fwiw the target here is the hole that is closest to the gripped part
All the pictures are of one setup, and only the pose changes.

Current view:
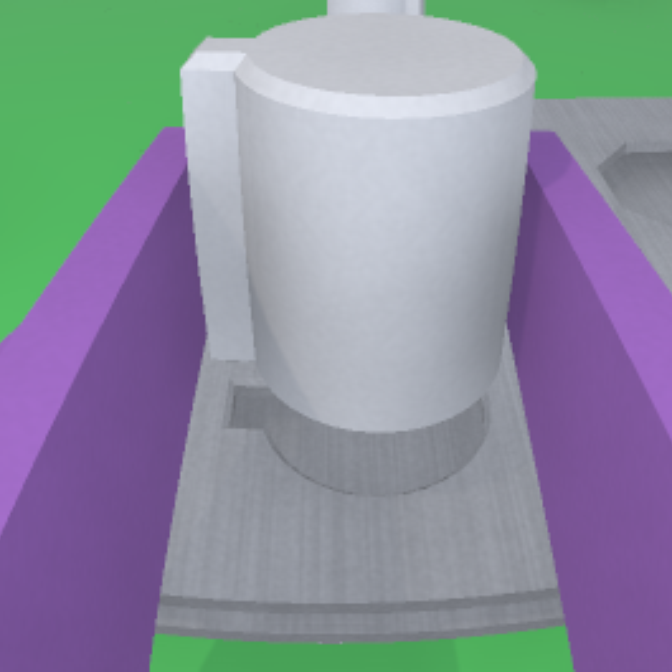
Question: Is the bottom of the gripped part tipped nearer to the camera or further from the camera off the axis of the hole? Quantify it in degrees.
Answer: 3° nearer
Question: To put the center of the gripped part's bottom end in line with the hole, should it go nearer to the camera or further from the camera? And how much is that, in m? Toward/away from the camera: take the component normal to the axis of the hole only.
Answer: 0.0030 m further
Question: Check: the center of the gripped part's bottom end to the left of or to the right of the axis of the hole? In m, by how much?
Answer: 0.0001 m right

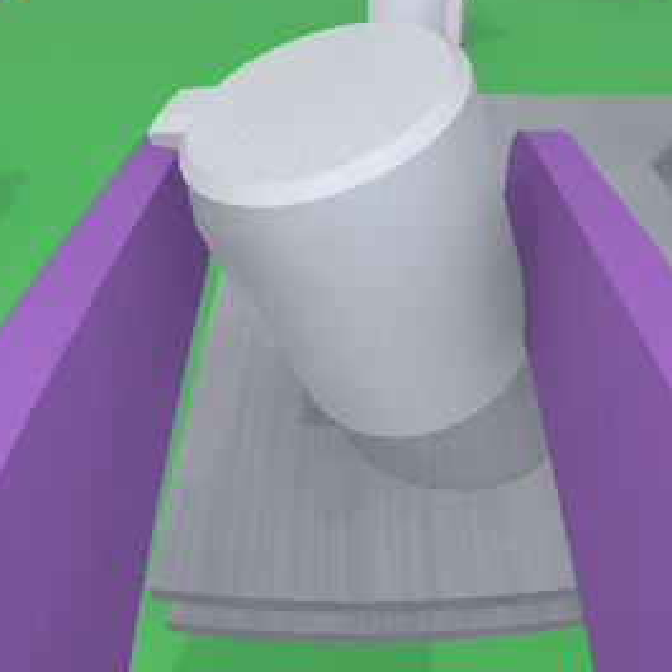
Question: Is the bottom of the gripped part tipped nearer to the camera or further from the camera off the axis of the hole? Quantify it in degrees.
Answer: 9° further
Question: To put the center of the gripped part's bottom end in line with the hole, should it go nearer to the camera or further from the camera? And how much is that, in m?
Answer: 0.0006 m further
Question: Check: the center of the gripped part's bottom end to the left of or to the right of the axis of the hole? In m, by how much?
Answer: 0.0049 m left

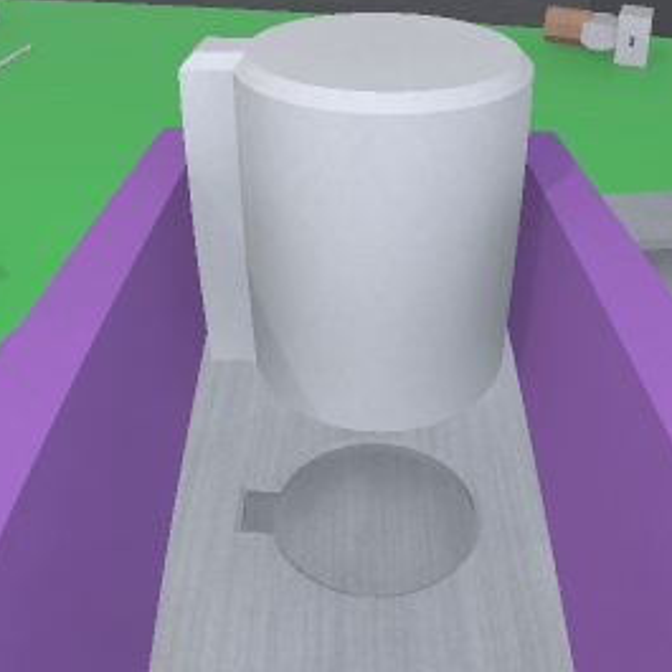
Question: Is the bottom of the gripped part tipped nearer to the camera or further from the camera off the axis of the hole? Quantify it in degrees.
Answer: 0°
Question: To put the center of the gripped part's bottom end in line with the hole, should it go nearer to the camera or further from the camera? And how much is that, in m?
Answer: 0.0000 m
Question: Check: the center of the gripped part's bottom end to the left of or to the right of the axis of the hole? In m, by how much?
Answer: 0.0000 m

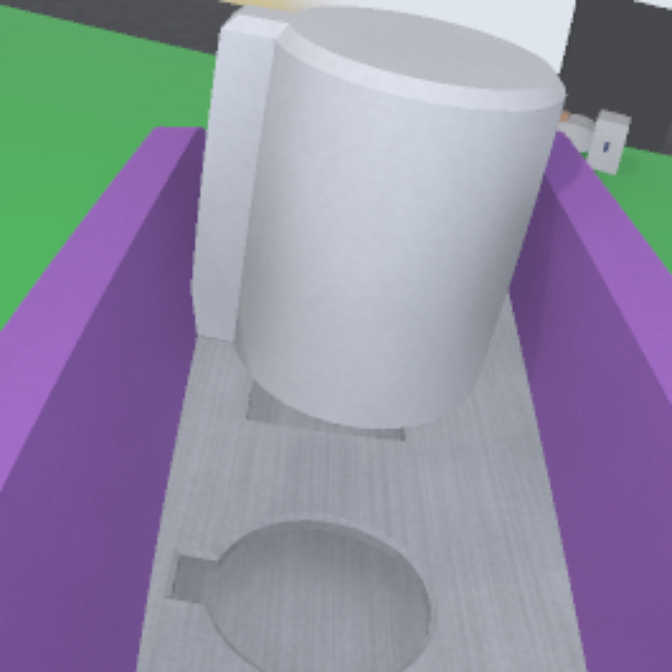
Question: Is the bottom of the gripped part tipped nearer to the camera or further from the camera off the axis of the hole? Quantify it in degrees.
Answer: 4° further
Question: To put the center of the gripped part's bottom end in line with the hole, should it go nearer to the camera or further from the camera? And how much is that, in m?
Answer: 0.0093 m nearer
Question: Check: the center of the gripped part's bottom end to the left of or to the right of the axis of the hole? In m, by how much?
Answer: 0.0024 m left

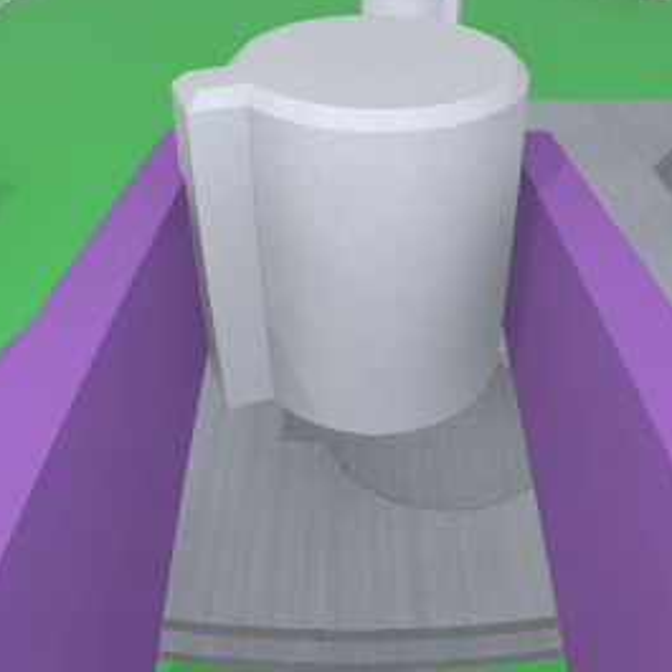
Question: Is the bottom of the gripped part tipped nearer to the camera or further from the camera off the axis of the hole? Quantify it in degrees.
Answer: 0°
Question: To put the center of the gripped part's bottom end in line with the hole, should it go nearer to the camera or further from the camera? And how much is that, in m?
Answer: 0.0017 m nearer
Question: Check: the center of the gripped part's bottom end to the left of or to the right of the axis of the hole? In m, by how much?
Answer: 0.0080 m left

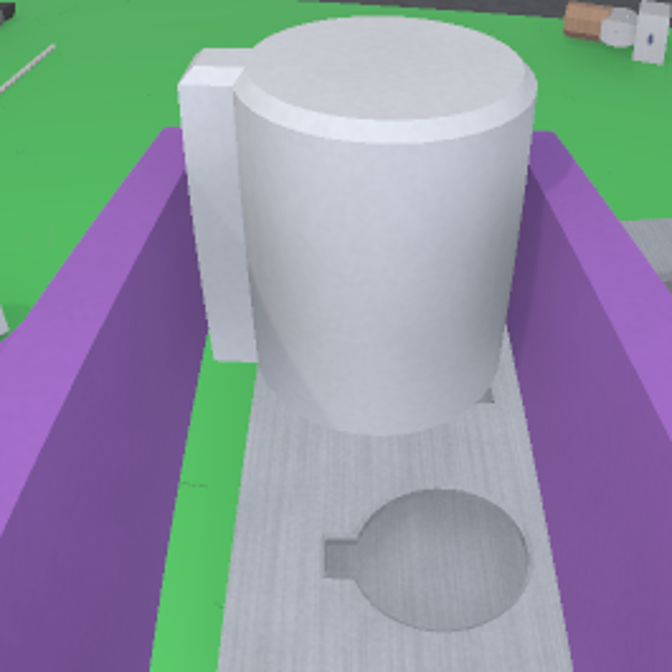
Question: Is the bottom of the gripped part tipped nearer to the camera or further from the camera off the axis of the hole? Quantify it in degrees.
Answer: 0°
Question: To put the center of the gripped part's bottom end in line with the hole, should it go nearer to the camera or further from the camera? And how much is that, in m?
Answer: 0.0007 m further
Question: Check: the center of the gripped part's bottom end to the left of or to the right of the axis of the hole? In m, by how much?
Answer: 0.0097 m left

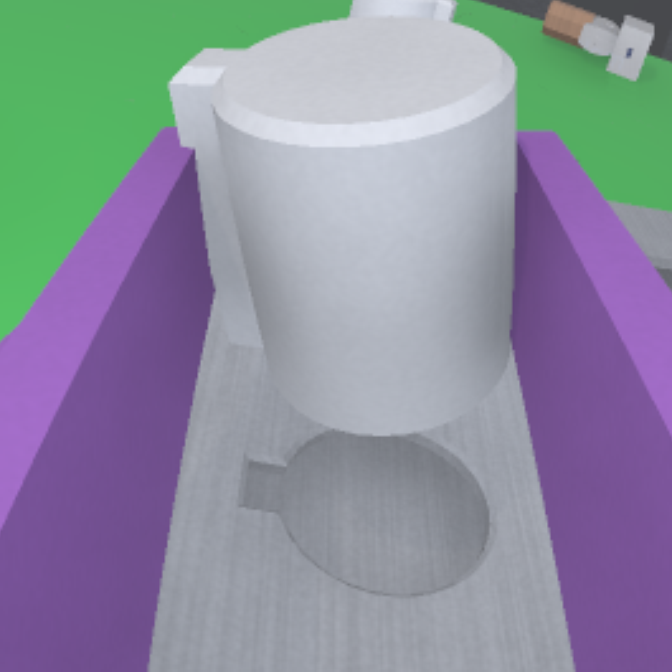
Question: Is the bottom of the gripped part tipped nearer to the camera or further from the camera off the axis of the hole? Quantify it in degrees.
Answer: 7° further
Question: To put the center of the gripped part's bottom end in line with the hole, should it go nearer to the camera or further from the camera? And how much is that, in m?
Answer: 0.0037 m nearer
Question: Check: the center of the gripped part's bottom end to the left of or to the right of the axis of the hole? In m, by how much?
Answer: 0.0066 m left

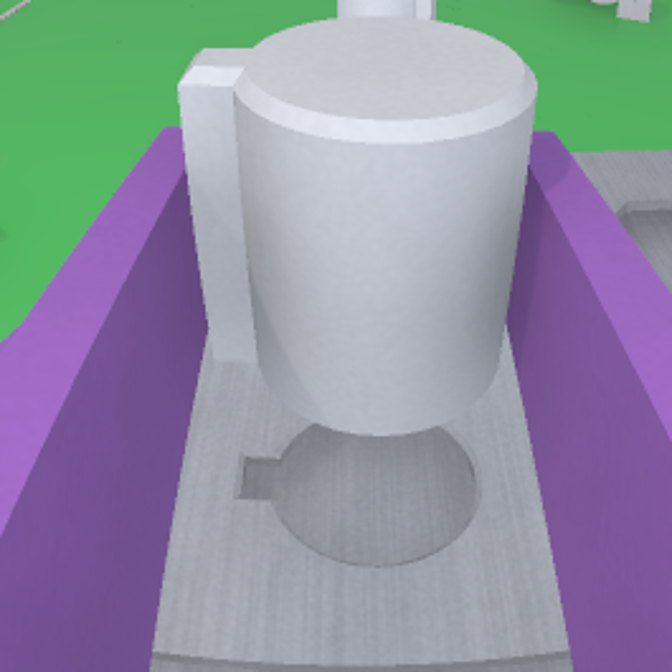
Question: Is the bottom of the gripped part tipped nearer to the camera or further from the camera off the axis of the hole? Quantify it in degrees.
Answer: 0°
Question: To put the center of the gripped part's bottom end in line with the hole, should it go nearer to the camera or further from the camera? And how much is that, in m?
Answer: 0.0000 m
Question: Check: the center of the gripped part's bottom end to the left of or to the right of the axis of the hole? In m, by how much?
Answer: 0.0000 m
